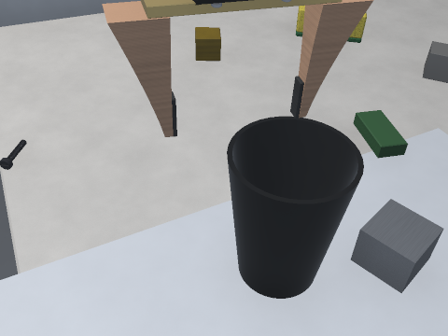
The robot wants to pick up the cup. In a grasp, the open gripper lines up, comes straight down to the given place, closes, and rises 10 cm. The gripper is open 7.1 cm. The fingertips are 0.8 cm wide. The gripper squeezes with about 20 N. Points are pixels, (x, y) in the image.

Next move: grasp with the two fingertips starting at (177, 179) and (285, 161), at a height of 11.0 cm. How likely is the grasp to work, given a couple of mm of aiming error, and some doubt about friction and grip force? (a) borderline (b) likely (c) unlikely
a
